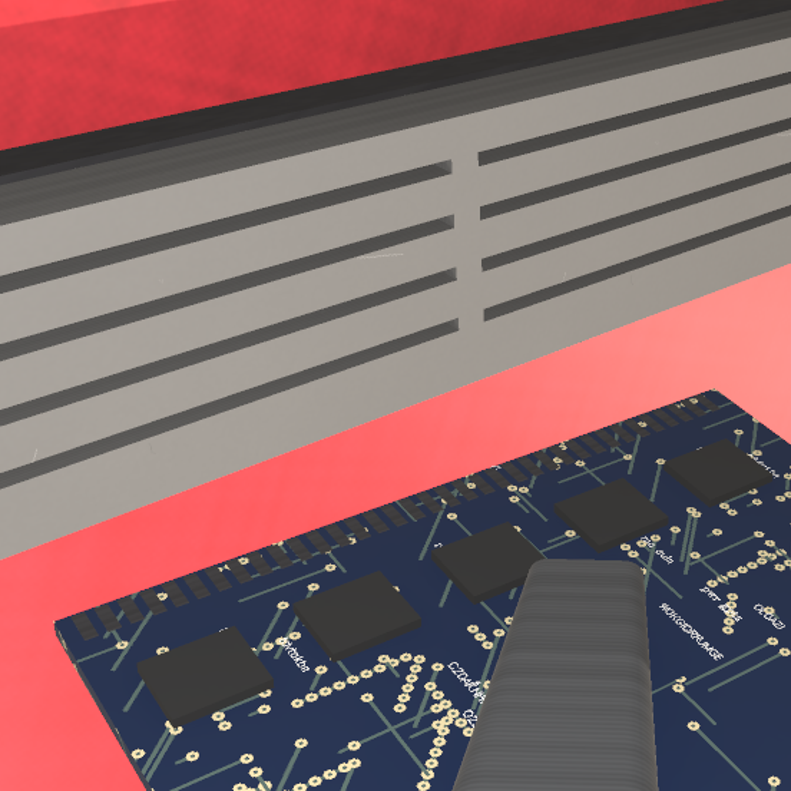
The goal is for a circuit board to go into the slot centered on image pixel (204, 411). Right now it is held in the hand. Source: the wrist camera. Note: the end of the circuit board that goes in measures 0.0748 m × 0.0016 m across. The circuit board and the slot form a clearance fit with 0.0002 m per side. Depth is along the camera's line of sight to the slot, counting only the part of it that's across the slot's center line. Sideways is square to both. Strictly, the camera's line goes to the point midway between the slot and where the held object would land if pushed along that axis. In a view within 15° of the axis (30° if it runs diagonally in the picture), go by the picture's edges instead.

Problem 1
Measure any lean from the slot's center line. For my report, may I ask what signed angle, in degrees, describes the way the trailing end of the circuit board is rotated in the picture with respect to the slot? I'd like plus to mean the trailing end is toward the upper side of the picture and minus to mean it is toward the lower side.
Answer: -5°
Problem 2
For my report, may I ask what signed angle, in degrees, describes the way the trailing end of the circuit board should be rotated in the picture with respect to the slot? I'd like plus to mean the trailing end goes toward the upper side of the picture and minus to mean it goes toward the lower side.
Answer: +5°
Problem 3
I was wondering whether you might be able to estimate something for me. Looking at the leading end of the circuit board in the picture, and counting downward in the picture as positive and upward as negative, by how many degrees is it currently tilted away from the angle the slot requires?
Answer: -5°
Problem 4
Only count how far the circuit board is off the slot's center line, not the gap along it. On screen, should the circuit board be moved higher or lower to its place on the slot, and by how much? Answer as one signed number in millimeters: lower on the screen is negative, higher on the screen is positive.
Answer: -8.9 mm
